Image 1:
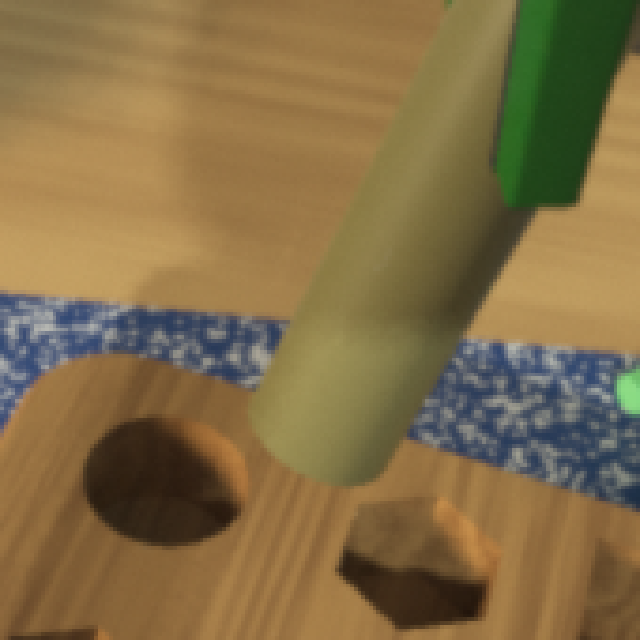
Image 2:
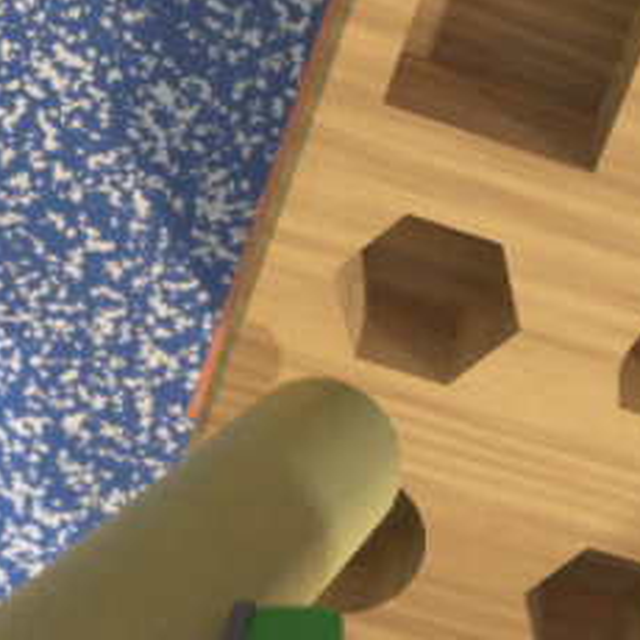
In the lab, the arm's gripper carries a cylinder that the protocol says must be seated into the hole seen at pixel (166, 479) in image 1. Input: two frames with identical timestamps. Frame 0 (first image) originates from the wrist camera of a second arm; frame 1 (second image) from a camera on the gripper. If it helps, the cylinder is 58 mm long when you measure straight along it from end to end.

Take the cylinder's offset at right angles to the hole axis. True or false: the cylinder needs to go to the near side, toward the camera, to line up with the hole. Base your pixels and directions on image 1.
True

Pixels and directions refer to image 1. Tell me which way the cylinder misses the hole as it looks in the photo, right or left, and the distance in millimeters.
Right, 13.4 millimeters

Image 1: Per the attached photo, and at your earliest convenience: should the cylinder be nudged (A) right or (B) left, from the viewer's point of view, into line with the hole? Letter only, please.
B

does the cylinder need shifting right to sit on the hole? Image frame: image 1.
no

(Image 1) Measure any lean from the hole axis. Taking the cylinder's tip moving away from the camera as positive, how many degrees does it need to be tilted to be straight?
12°

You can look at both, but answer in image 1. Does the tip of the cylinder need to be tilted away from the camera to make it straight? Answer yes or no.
yes

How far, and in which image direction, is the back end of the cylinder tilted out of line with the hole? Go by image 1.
13° to the right

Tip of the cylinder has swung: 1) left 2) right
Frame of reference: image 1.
1

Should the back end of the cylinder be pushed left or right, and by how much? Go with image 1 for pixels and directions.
Left, 13°
